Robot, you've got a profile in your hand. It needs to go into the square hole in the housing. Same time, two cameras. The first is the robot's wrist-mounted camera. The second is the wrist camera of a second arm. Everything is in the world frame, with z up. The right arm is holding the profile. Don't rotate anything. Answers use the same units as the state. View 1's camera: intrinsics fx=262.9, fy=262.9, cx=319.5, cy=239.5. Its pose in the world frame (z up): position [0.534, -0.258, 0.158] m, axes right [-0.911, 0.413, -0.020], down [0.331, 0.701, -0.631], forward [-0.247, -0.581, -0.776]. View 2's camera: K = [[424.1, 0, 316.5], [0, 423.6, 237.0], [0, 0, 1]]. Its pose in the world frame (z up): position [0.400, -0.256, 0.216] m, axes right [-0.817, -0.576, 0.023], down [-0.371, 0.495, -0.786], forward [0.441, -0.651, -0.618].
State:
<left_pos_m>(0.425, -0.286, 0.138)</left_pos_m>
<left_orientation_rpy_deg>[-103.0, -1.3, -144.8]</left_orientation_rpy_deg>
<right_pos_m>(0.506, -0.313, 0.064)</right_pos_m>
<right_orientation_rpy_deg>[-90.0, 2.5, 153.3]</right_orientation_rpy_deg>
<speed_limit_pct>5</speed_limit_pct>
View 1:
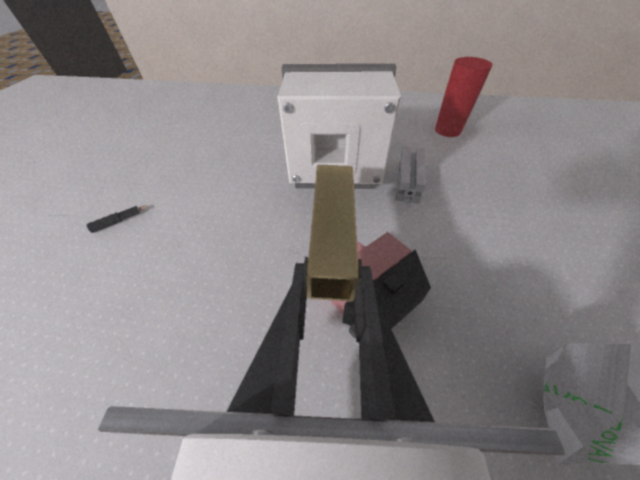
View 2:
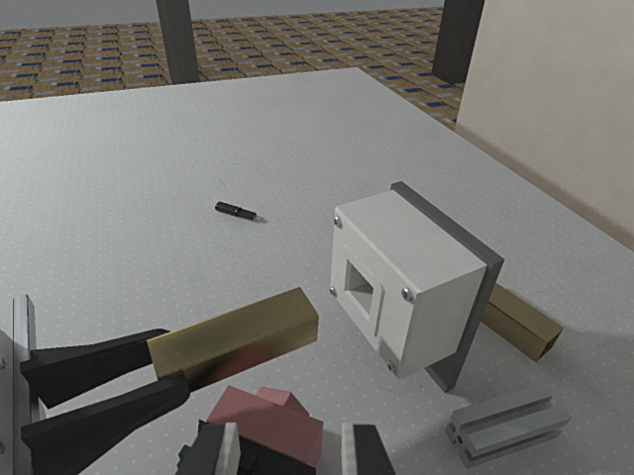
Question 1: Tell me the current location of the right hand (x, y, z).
(0.506, -0.313, 0.064)
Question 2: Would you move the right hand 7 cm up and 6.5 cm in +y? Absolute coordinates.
(0.506, -0.248, 0.134)
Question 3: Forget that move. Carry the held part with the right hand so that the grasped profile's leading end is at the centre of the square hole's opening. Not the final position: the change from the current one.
(-0.011, -0.028, 0.000)
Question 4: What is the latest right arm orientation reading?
[-90.0, 2.5, 153.3]
